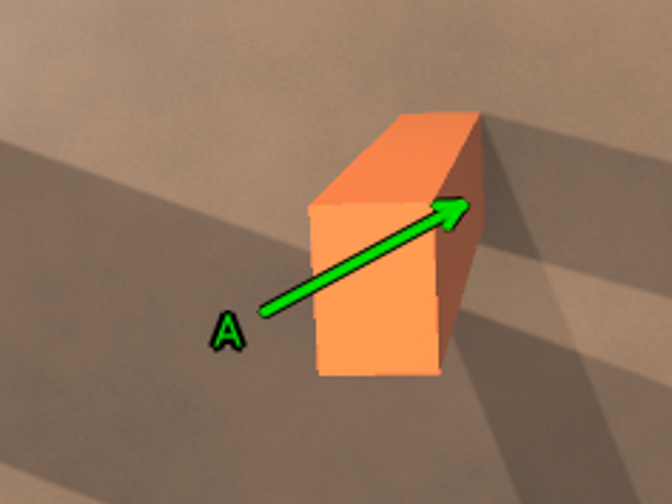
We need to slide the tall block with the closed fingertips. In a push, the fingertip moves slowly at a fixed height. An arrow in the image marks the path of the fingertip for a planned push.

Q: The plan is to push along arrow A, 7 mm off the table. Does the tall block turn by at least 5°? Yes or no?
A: Yes
